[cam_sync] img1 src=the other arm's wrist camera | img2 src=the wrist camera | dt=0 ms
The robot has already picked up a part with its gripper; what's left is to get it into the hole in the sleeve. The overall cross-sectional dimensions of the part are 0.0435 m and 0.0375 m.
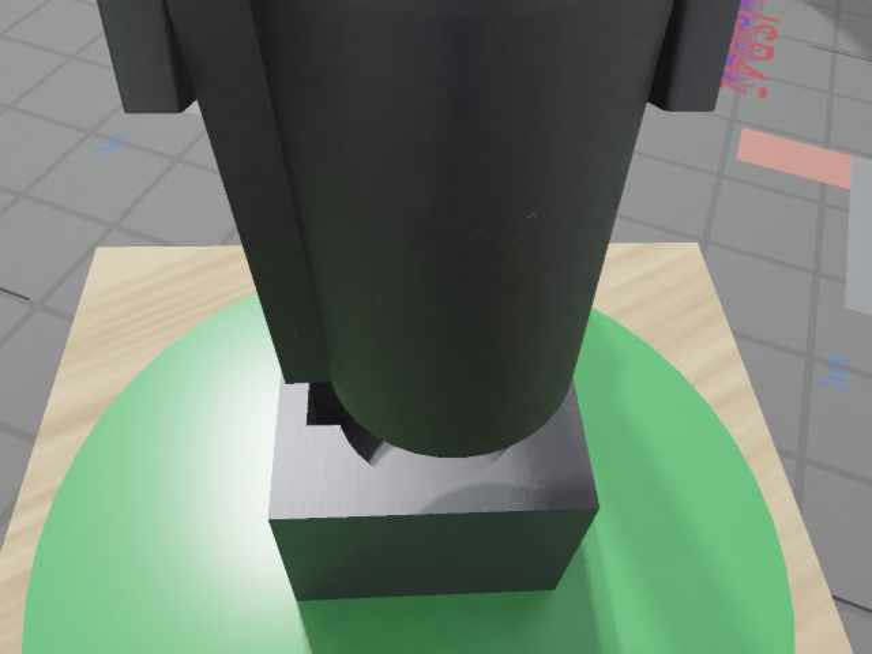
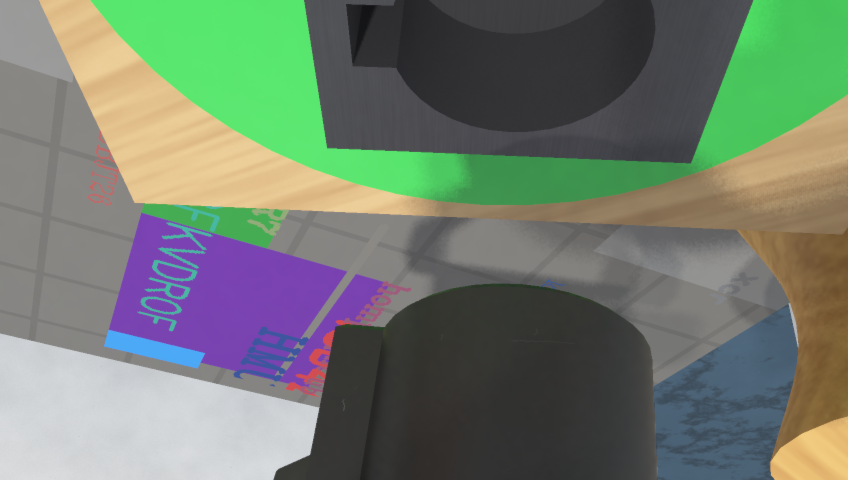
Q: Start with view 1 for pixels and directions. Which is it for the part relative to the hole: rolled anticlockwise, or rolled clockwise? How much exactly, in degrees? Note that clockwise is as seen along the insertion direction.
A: anticlockwise, 1°

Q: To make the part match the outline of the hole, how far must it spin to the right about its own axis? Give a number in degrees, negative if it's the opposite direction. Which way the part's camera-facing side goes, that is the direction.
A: -1

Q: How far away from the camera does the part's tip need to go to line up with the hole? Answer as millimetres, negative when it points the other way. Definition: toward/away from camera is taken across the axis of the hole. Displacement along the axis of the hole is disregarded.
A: 18.1

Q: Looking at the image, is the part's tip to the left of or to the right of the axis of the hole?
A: right

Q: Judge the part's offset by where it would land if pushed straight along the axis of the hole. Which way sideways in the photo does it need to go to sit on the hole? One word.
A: left

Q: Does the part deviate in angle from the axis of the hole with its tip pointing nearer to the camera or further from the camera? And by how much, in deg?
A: 0°

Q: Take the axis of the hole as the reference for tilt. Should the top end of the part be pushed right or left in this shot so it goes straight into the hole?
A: Right.

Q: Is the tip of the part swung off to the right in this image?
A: Yes.

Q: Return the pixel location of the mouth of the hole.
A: (429, 397)

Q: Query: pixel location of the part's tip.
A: (451, 351)

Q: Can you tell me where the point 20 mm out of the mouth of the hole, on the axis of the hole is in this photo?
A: (433, 343)

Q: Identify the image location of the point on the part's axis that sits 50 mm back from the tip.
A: (457, 55)

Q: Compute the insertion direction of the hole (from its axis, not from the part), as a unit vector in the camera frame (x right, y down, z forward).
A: [-0.05, 0.61, 0.79]

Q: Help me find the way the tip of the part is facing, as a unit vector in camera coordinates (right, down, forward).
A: [0.00, 0.61, 0.80]

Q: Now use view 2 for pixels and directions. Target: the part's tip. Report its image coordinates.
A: (513, 350)

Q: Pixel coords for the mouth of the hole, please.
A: (519, 42)

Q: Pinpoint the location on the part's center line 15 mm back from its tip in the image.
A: (508, 452)

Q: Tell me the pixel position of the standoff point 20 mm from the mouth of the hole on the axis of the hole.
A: (519, 140)

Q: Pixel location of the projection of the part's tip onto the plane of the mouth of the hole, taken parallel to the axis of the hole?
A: (514, 125)

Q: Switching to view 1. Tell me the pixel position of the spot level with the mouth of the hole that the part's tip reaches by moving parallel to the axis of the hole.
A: (437, 475)

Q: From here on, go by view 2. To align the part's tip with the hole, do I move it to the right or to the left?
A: right

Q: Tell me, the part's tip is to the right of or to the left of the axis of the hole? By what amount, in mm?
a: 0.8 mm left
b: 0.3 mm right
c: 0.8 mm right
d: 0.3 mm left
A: a
